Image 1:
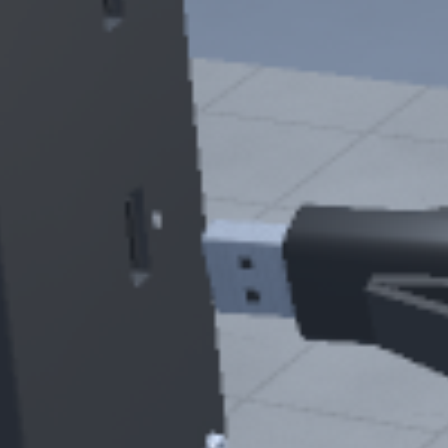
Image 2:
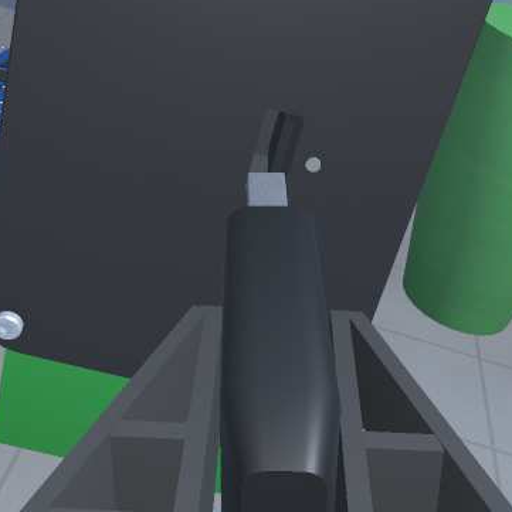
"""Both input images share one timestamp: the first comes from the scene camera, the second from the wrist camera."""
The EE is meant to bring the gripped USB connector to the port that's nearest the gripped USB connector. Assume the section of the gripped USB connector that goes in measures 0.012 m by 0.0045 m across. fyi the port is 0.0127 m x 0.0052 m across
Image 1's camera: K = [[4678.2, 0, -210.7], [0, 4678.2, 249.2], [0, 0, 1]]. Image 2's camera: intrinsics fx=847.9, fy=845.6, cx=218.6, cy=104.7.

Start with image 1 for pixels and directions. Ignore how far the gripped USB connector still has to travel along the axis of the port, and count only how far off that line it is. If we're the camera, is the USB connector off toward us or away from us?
away from us

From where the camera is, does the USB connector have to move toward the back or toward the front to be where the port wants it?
front

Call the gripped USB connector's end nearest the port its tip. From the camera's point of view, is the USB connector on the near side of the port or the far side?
The far side.

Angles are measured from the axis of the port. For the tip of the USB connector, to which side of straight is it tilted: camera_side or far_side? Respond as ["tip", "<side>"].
["tip", "camera_side"]

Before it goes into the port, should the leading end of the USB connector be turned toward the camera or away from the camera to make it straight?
away

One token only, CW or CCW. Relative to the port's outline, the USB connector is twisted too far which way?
CCW

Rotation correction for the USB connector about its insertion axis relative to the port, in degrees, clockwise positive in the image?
+13.6

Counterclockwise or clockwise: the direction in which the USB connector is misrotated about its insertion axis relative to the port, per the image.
counterclockwise

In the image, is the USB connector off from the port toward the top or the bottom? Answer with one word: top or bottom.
bottom

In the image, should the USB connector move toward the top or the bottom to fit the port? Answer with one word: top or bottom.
top
